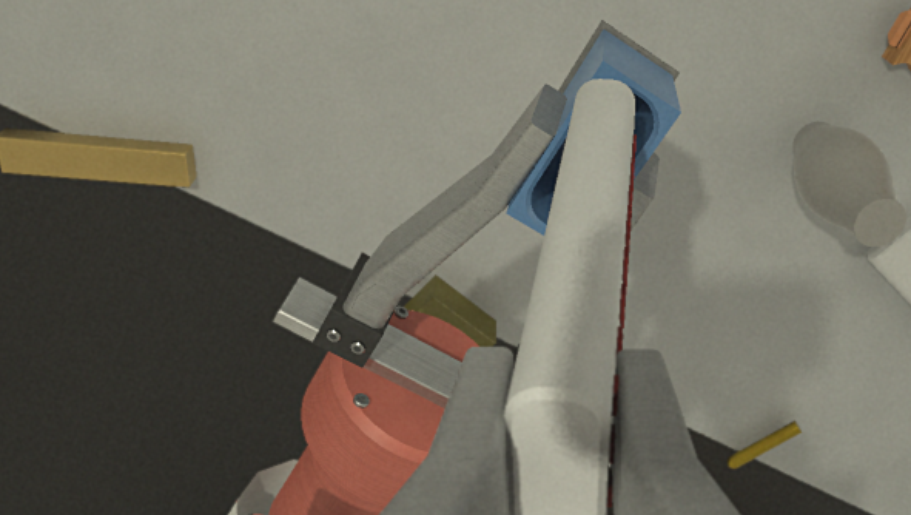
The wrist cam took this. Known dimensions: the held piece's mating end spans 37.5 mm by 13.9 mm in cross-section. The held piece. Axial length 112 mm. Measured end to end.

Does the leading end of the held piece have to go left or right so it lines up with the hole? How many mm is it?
left, 3 mm
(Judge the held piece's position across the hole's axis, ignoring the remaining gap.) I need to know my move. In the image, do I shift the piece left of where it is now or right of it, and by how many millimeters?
Left of it, 3 mm
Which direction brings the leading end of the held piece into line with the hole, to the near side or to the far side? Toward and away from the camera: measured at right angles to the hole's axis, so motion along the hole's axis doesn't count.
far side
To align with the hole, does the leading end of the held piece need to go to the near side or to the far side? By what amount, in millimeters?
far side, 6 mm
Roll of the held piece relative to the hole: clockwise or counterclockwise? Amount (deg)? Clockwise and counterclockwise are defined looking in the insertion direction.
counterclockwise, 31.1 degrees
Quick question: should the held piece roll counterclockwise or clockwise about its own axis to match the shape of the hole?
clockwise
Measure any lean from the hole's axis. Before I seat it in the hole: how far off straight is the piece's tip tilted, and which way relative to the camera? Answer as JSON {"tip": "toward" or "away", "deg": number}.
{"tip": "toward", "deg": 5.4}
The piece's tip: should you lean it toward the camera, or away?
away
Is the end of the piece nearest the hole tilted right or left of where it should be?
right
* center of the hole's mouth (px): (590, 164)
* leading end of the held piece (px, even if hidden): (603, 154)
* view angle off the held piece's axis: 24.6 degrees
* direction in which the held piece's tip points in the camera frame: [0.07, -0.60, 0.79]
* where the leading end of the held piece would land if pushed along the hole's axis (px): (603, 141)
